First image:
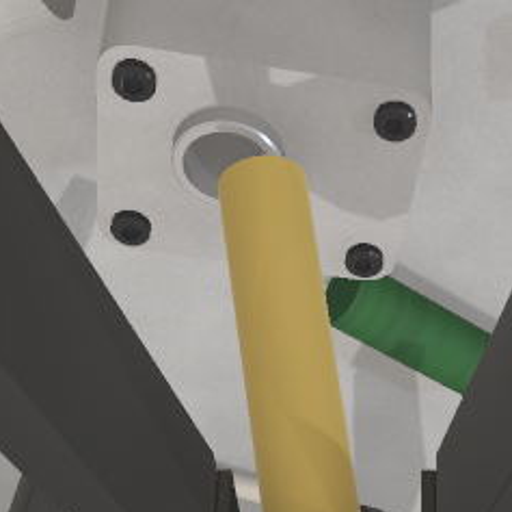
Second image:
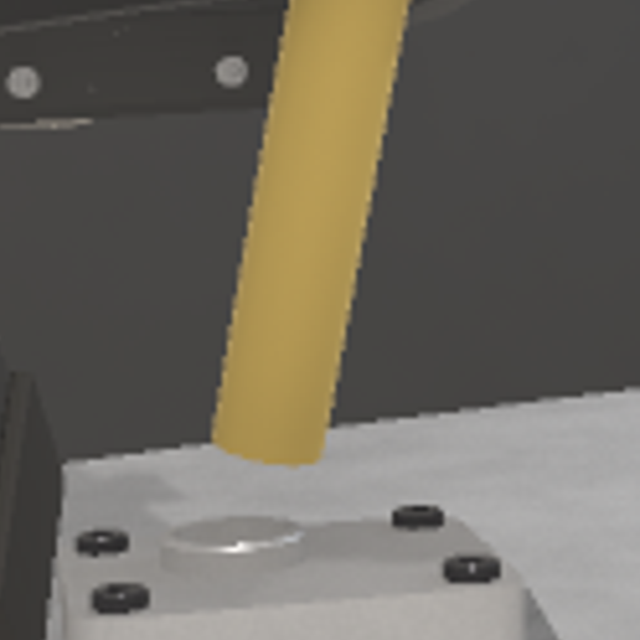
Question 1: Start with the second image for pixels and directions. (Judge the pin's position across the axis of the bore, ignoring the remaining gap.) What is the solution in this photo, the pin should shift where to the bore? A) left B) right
A
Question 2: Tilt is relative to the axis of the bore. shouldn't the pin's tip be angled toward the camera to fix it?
yes
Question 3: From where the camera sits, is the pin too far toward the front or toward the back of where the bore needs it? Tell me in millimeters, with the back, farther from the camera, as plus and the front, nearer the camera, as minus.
+6.3 mm
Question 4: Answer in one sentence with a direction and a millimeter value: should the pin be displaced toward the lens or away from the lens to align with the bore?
It should be displaced 6.3 mm toward the lens.
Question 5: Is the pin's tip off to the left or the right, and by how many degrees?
The left, 12°
